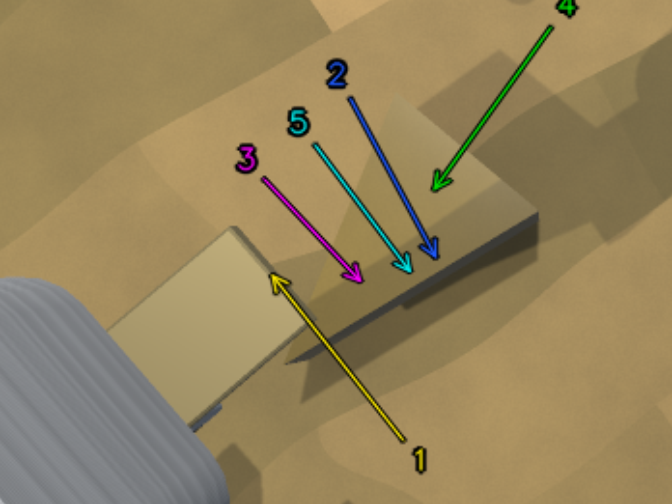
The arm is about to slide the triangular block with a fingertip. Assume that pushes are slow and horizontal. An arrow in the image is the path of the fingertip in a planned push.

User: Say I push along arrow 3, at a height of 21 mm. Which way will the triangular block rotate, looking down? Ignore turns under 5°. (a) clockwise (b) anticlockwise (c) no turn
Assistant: b
